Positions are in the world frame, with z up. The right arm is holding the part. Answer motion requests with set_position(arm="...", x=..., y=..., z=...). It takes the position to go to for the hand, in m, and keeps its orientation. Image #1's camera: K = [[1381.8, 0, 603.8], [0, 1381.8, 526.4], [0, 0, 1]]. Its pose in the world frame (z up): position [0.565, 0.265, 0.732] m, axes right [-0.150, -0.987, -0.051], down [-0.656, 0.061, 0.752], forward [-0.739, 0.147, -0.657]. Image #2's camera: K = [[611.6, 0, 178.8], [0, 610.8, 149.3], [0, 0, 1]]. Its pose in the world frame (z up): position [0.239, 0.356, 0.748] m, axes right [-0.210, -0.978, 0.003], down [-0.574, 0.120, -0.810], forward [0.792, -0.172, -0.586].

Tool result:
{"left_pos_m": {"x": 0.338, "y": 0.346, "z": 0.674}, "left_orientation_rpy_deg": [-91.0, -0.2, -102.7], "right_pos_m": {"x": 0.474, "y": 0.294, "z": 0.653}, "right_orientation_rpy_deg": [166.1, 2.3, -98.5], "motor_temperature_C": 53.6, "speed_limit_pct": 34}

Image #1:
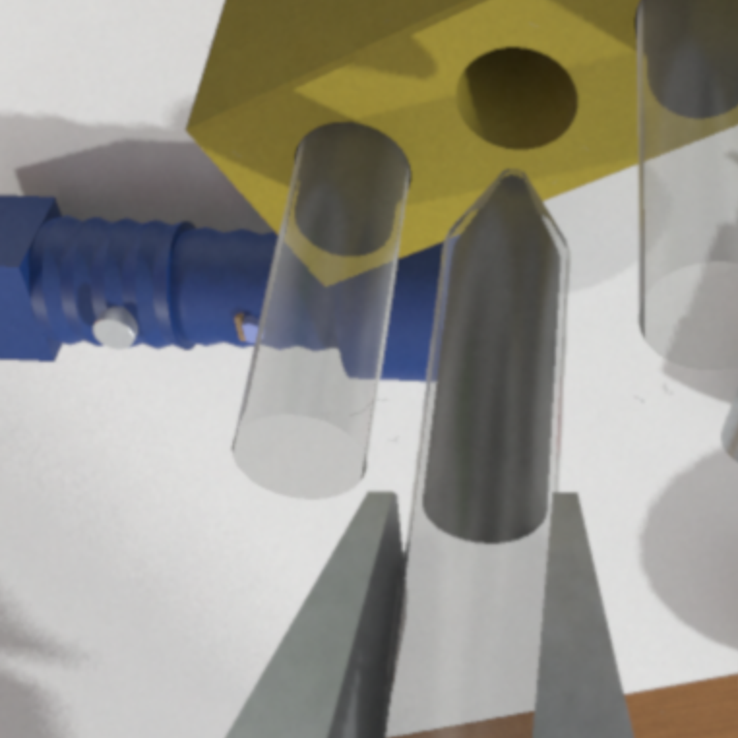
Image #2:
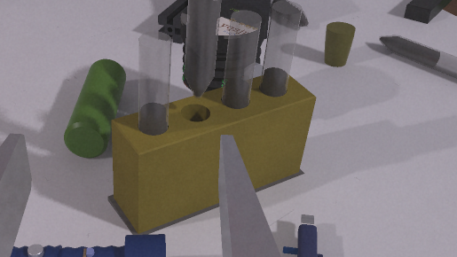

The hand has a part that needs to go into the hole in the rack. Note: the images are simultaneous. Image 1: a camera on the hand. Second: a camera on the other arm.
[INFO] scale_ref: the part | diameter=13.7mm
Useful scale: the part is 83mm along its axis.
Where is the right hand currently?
{"x": 0.474, "y": 0.294, "z": 0.653}
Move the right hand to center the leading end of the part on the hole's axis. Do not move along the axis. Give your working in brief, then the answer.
Now at {"x": 0.474, "y": 0.294, "z": 0.653}
Move by {"x": 0.002, "y": 0.000, "z": 0.000}
x: 0.474 + 0.002 = 0.476
y: 0.294 + 0.000 = 0.294
z: 0.653 + 0.000 = 0.653
Answer: set_position(arm="right", x=0.476, y=0.294, z=0.653)
